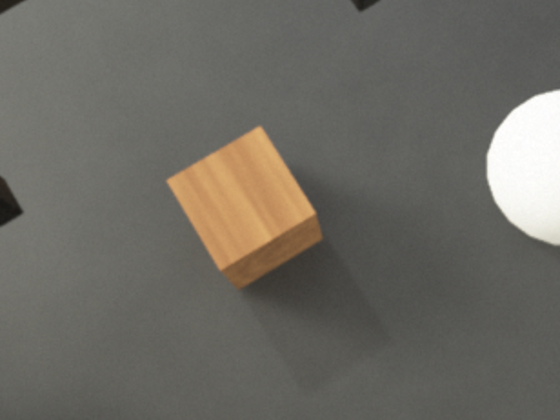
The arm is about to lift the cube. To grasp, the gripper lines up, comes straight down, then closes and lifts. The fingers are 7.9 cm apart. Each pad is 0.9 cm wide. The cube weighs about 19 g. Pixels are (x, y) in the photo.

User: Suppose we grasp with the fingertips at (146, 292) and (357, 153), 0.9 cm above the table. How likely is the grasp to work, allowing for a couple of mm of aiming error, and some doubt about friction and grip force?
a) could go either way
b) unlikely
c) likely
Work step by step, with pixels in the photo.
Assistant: Way in: clear.
The fingers overlap it by 2.2 cm from their tips.
Width at the pads: 3.1 cm
Once gripped, the pads press on it head-on.
Weight: about 19 g
Center of mass: (249, 211), 0.2 cm horizontally from the middle of where it's gripped
The pads can hold that.
Answer: c
